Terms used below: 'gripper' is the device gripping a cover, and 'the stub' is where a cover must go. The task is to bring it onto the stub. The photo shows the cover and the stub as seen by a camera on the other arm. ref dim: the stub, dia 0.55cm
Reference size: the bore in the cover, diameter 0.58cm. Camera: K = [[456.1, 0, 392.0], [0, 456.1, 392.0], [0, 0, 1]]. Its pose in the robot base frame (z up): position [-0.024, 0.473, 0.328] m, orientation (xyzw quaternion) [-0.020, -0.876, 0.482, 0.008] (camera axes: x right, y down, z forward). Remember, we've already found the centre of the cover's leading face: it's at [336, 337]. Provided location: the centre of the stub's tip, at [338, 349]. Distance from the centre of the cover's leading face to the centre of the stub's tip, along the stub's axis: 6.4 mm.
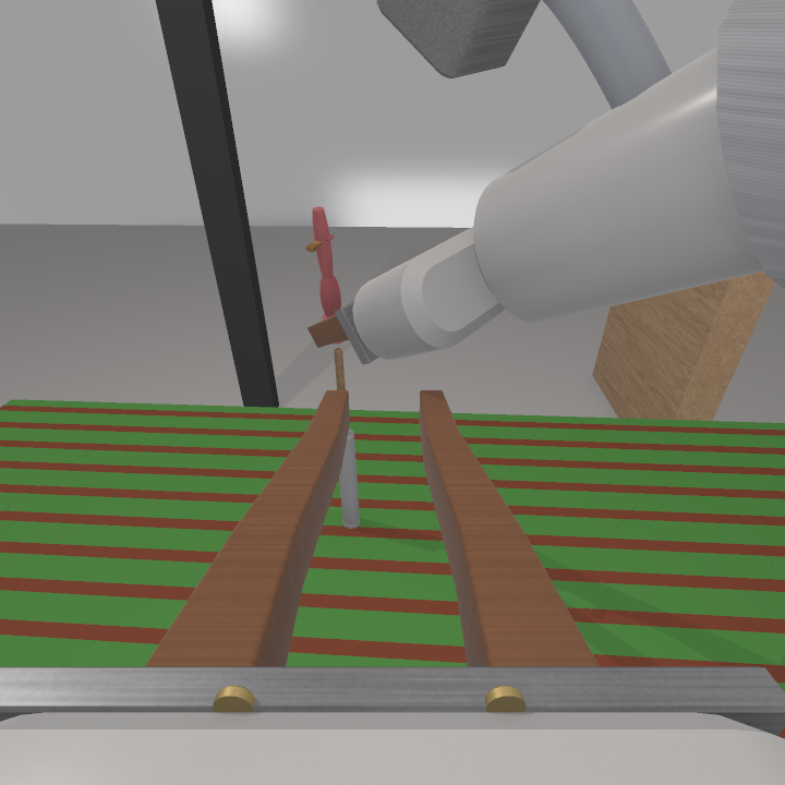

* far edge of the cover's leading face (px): [336, 331]
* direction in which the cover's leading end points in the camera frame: [0.04, 0.74, 0.67]
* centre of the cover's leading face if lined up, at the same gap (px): [337, 339]
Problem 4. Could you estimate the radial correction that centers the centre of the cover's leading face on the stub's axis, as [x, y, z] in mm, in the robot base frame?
[-0.6, 2.7, 0.0]
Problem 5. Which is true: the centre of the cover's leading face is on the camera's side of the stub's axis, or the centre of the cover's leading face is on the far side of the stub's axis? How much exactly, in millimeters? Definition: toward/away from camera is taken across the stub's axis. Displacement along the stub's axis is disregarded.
far side, 2.8 mm
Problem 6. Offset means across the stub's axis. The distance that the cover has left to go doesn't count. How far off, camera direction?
2.8 mm too far from the camera.
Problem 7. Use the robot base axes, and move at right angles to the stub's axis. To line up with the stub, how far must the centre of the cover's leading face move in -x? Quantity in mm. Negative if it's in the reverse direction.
0.6
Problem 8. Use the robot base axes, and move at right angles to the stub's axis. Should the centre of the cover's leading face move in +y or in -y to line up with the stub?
+y
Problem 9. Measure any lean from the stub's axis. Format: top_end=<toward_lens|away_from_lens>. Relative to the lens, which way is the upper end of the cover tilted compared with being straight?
top_end=toward_lens
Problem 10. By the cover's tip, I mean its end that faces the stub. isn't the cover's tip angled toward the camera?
no
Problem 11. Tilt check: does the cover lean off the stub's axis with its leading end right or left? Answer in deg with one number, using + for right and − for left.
3
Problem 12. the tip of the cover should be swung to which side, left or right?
left
